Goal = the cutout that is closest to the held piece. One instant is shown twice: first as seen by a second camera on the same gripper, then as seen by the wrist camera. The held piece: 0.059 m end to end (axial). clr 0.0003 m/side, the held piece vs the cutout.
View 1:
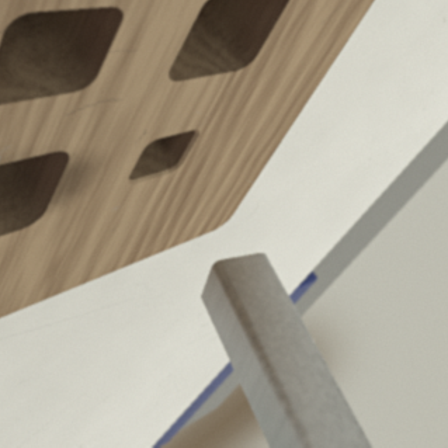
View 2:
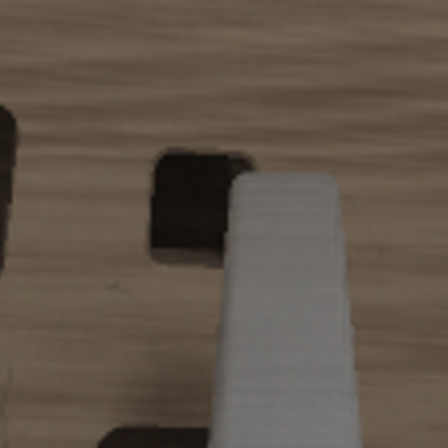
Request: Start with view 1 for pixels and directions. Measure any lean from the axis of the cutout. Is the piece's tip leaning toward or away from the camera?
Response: It's leaning away from the camera.

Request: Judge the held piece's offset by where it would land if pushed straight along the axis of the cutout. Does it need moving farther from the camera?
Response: No.

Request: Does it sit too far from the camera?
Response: Yes.

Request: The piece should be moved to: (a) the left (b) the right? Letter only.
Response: b

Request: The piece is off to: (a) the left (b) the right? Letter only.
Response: a

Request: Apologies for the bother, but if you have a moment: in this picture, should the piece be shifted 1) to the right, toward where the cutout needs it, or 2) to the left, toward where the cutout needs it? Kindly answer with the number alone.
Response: 1

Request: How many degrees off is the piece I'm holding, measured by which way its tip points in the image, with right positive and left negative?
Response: 8°

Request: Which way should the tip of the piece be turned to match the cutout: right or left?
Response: Left

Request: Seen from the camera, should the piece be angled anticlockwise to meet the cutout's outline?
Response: No
